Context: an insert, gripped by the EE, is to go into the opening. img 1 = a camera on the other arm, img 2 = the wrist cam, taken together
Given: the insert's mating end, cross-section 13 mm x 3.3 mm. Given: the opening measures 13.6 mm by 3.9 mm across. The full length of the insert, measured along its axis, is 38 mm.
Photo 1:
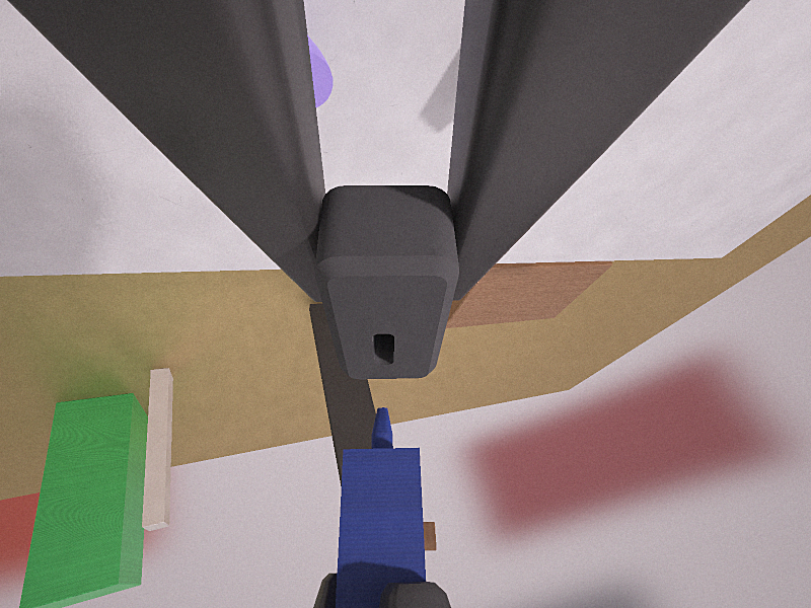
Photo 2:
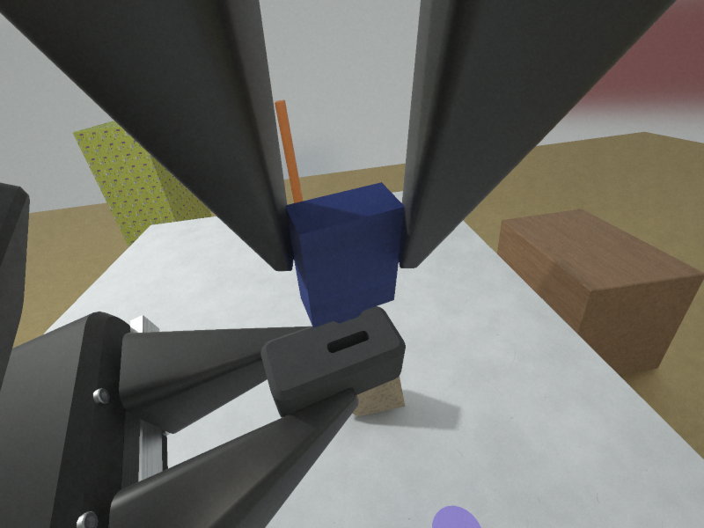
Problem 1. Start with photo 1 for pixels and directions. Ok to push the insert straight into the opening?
Yes. It's lined up and straight, so slide it straight in.

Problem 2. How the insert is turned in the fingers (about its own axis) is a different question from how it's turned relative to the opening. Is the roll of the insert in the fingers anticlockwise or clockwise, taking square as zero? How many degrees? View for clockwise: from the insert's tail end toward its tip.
21° anticlockwise
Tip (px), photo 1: x=382, y=413
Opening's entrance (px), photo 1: x=383, y=350
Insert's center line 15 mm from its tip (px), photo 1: x=382, y=510
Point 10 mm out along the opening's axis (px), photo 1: x=384, y=401
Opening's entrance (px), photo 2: x=348, y=341
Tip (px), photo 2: x=347, y=318
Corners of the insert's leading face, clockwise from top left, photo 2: x=335, y=319, x=357, y=312, x=359, y=316, x=337, y=324
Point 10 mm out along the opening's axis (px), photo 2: x=347, y=321
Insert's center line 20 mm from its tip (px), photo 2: x=346, y=267
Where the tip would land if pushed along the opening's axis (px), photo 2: x=348, y=342
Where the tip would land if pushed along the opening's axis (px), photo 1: x=382, y=350

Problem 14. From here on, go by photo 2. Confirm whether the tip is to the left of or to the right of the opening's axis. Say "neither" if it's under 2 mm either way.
neither

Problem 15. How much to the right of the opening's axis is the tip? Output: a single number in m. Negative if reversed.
0.000
